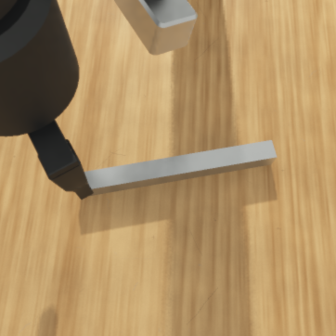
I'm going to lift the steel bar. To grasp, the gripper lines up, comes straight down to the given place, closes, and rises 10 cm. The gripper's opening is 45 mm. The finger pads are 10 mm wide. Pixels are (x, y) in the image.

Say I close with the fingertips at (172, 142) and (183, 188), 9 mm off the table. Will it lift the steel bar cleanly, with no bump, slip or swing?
Yes
